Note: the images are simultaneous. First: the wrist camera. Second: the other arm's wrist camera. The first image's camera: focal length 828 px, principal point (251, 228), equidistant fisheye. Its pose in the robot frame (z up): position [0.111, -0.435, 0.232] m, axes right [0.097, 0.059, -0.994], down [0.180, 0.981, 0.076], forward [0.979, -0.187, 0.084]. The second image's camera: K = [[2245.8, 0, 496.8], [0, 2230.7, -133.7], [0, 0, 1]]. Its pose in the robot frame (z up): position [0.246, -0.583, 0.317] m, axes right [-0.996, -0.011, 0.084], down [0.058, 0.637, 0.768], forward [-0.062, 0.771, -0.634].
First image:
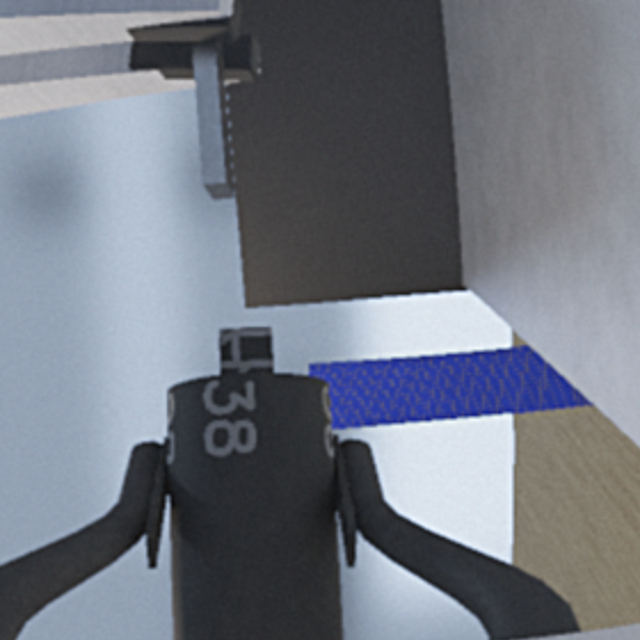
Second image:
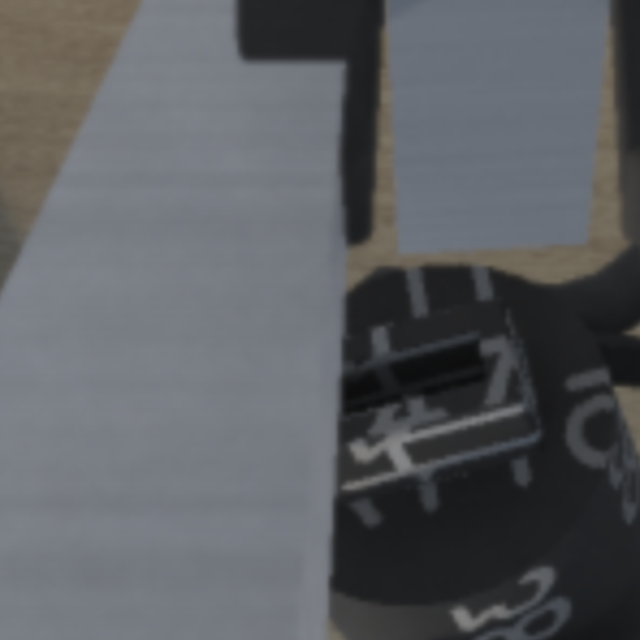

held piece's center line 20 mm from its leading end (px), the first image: (250, 461)
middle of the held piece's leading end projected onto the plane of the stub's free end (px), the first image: (233, 198)
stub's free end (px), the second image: (490, 221)
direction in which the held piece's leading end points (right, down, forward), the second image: [-0.20, -0.61, -0.77]
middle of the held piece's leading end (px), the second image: (400, 375)
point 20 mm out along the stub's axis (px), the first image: (229, 315)
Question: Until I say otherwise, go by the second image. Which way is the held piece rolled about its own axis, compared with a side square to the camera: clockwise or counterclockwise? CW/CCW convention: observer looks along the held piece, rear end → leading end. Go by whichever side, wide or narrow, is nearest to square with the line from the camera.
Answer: counterclockwise
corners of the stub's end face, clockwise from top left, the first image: (202, 184), (225, 182), (235, 197), (213, 200)
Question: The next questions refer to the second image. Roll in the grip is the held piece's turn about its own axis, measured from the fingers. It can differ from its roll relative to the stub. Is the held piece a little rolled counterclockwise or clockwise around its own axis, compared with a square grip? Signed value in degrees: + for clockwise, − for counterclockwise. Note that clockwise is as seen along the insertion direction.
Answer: 0
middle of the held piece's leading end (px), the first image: (246, 340)
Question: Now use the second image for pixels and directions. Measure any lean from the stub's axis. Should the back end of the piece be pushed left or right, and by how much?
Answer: Left, 12°
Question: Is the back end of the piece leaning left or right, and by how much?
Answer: Right, 12°
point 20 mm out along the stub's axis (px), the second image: (487, 367)
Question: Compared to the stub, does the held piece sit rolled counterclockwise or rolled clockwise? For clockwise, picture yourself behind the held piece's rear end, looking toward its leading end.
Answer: clockwise
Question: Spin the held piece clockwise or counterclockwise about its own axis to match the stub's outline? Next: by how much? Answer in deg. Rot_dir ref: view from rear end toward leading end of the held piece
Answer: 6° counterclockwise
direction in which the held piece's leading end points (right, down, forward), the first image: [-0.04, -0.92, 0.39]
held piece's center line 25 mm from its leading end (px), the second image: (475, 515)
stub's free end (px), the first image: (219, 191)
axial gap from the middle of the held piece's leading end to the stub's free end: 24 mm
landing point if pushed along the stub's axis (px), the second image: (392, 203)
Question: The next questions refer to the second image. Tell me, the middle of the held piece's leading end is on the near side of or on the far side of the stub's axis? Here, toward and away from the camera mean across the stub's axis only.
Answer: far side
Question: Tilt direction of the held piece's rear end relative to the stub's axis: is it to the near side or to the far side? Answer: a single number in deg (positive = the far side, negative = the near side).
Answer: -1
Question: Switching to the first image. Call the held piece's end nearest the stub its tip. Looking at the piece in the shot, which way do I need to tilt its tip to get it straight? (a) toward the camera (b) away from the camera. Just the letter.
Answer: a
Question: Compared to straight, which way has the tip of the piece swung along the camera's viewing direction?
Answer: Away from the camera
